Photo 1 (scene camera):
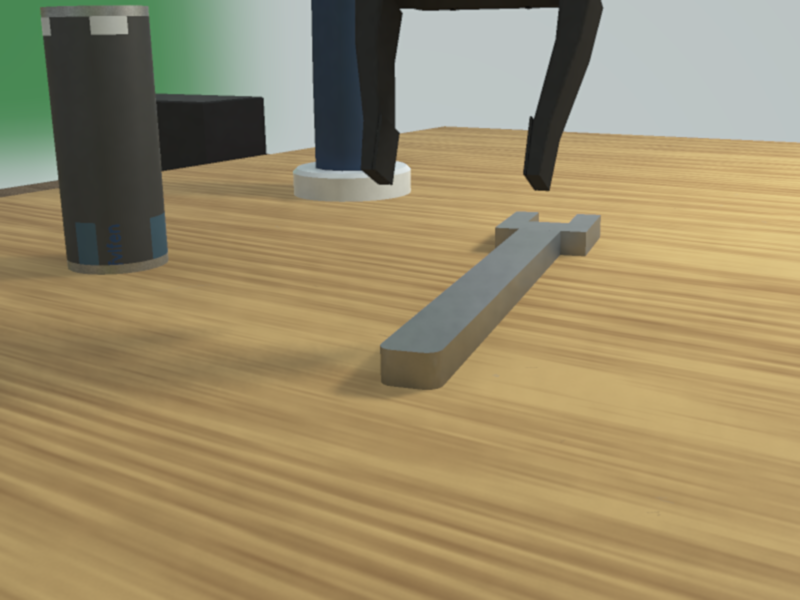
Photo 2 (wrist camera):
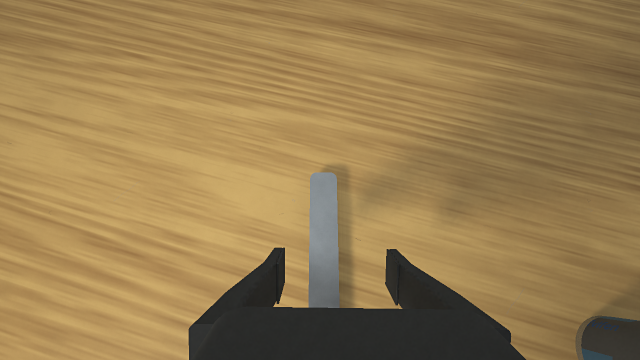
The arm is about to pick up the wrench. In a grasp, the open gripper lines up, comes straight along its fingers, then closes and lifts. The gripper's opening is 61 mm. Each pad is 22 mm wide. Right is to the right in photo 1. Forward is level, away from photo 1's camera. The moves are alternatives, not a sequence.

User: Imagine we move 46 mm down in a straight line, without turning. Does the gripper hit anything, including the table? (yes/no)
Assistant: no

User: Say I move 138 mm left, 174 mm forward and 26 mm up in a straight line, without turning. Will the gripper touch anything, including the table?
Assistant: No.

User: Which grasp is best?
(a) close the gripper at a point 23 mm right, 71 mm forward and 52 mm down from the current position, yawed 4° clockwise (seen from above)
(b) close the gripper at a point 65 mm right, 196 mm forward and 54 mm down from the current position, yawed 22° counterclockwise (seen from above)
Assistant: (a)

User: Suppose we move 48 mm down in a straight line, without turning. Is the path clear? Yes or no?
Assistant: Yes

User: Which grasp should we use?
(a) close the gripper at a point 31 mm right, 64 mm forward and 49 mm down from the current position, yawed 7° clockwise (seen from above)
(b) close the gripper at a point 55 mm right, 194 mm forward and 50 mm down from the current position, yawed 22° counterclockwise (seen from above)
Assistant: (a)

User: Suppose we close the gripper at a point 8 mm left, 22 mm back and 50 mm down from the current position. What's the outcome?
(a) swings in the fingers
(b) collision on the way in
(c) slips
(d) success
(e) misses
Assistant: a

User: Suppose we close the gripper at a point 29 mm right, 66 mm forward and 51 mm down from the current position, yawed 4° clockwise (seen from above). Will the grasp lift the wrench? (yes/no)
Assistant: yes

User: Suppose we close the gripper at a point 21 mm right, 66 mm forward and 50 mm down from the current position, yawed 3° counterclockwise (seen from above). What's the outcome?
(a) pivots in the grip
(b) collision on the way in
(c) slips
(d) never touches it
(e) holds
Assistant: e

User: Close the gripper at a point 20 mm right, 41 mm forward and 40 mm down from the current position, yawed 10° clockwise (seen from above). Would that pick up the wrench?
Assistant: No.

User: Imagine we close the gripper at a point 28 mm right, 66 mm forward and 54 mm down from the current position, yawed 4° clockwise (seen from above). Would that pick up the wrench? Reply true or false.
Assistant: true
